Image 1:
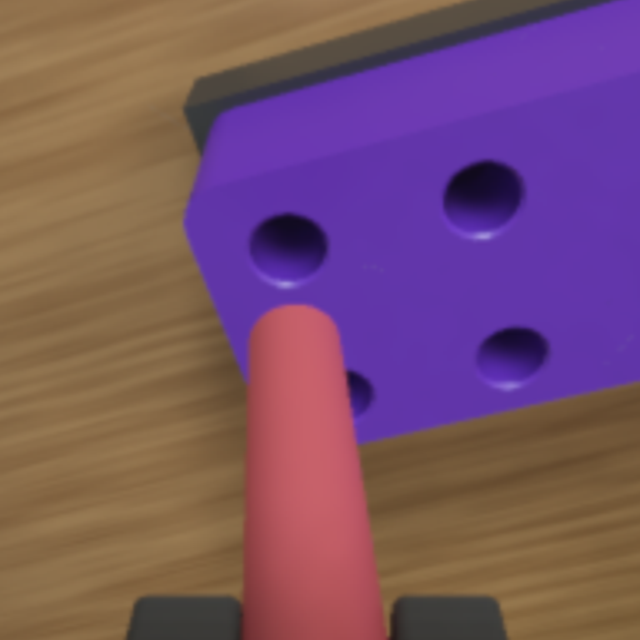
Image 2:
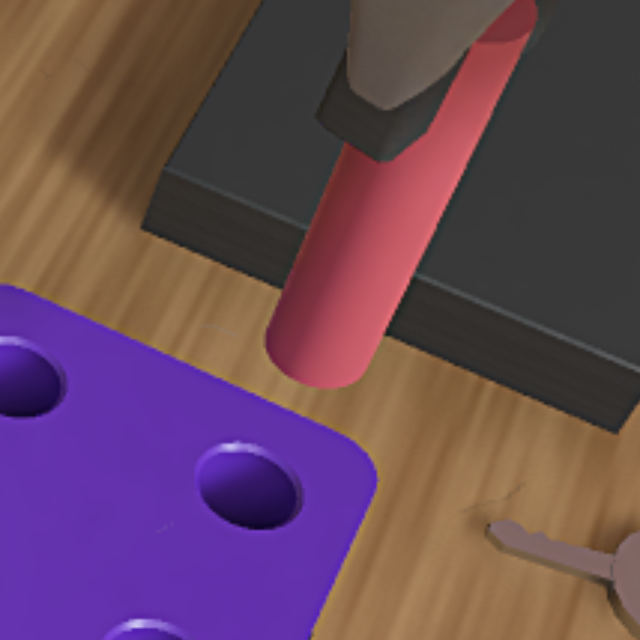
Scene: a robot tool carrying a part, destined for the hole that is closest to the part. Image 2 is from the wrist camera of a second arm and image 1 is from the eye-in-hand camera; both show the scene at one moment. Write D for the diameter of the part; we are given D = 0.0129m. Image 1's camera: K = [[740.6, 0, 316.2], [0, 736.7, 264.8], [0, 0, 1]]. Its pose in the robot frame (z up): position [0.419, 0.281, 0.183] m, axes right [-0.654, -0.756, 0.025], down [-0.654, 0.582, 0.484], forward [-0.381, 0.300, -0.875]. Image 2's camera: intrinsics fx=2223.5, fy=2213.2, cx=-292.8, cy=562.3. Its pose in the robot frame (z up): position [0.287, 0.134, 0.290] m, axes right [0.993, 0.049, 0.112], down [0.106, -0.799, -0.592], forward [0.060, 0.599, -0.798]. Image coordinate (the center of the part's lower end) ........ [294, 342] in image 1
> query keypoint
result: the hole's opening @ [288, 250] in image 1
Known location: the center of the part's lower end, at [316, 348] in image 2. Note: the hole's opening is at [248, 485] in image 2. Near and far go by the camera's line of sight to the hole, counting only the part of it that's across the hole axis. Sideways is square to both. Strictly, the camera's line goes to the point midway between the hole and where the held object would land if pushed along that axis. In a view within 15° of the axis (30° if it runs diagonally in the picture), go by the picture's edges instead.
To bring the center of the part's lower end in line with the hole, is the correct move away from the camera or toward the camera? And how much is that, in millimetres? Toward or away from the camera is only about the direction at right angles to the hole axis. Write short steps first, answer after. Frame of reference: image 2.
Image 2: tip at [316, 348], hole at [248, 485]
Image 1: tip at [294, 342], hole at [288, 250]
Let g be the gap along the axis, d the offset away from image 2's camera, and s the offset to the right in image 2
s ≈ -0.1 mm
In image 2 it looks 18.6 mm out along the axis: 0.68 g + 0.73 d = 18.6
In image 1 it looks 1.1 mm across the axis (right is positive): -0.95 d - 0.31 s = 1.1
Solving: g = 28.6 mm, d = -1.1 mm
Answer: 1.1 mm away
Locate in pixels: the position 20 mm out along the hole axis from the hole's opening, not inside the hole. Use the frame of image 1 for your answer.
[287, 312]
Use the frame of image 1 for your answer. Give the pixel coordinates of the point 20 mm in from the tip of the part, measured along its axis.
[301, 442]
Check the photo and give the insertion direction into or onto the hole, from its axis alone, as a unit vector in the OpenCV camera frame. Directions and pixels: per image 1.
[-0.03, -0.48, 0.87]
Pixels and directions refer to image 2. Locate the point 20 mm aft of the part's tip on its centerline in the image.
[368, 234]
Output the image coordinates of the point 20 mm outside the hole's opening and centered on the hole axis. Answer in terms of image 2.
[297, 387]
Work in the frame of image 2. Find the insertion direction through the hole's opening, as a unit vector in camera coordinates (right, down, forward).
[-0.11, 0.59, 0.80]
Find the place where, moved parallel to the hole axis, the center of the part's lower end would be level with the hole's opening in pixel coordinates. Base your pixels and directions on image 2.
[245, 491]
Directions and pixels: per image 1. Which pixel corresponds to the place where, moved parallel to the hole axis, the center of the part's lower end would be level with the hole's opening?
[294, 249]
